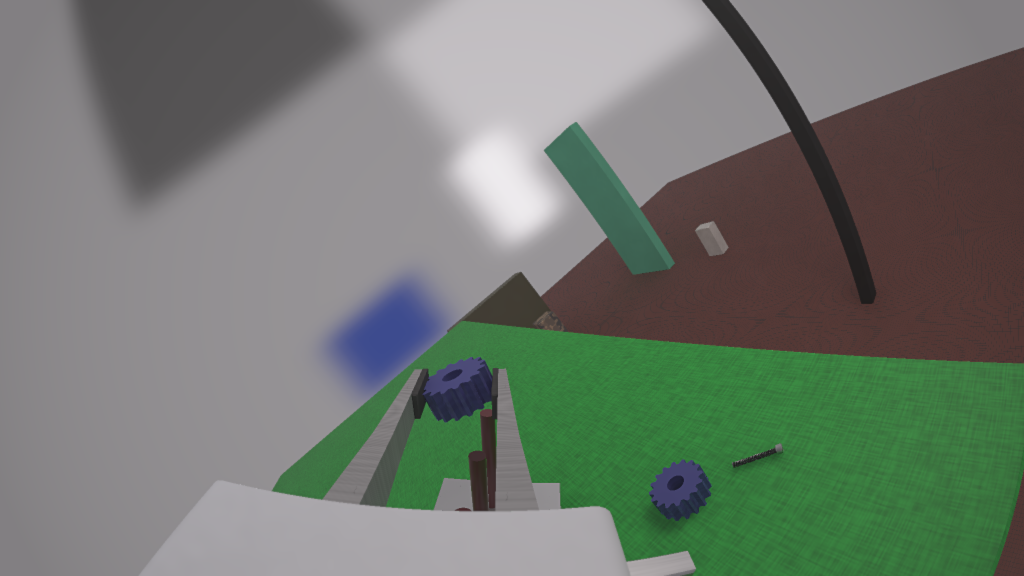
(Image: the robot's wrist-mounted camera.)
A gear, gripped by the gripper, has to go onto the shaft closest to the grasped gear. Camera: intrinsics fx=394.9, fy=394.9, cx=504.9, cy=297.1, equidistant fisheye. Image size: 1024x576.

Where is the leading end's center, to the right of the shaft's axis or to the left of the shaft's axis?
Left
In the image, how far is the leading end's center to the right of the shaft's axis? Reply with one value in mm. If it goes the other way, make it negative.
-3.0
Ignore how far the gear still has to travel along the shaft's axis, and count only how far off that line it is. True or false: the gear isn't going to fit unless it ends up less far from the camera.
True
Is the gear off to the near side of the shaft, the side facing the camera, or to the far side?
far
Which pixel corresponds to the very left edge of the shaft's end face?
[468, 456]
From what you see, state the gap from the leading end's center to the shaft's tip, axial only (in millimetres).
21.9 mm
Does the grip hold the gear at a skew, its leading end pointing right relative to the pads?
Yes
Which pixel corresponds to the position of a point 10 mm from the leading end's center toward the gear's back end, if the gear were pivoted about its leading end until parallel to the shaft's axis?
[464, 378]
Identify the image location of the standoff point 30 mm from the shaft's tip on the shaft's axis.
[473, 391]
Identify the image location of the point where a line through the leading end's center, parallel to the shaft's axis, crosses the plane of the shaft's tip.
[469, 445]
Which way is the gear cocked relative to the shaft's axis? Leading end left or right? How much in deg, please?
Right, 21 degrees
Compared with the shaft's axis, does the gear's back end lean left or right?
Left
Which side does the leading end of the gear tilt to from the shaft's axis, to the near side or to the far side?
Near side
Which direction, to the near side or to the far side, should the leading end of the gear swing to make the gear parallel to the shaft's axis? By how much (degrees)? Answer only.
Far side, 3 degrees
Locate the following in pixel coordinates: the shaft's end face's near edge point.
[477, 461]
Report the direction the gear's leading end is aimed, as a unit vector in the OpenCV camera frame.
[0.39, 0.89, 0.23]
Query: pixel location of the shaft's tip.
[477, 455]
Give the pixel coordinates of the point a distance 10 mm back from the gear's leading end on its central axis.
[454, 380]
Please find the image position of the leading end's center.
[465, 401]
